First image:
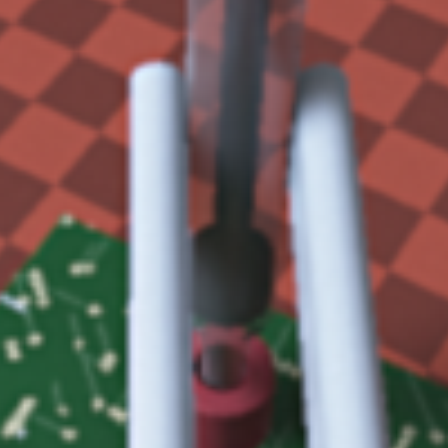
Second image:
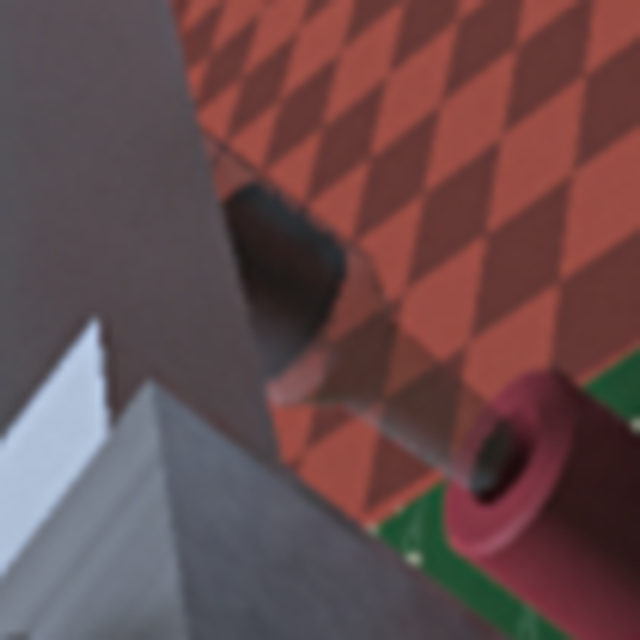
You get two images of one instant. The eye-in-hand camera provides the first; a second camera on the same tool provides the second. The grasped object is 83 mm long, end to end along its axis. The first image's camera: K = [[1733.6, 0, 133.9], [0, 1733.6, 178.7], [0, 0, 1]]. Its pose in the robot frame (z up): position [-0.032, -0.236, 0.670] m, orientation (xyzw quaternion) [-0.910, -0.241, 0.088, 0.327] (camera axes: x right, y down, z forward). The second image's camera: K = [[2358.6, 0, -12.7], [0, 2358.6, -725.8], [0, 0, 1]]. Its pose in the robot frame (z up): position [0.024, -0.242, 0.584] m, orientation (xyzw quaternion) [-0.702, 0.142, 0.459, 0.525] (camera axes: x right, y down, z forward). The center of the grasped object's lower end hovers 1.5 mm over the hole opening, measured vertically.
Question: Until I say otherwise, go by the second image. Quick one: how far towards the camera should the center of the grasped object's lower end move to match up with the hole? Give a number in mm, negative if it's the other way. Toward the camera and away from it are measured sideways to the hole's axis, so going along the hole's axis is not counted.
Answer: -1.5

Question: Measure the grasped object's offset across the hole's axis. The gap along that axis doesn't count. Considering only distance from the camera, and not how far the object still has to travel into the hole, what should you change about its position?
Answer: Move it farther from the camera
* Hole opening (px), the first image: [222, 367]
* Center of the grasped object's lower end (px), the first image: [222, 371]
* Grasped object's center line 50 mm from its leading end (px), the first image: [245, 27]
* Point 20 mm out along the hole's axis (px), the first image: [229, 253]
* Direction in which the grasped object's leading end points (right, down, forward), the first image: [0.00, 0.66, 0.75]
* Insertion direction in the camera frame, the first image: [0.00, 0.64, 0.77]
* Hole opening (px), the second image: [504, 455]
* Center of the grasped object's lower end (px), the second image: [489, 455]
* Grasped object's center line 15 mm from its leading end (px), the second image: [282, 295]
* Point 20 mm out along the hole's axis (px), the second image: [231, 250]
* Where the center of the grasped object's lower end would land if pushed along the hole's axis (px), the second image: [510, 470]
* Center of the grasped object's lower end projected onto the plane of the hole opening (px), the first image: [222, 379]
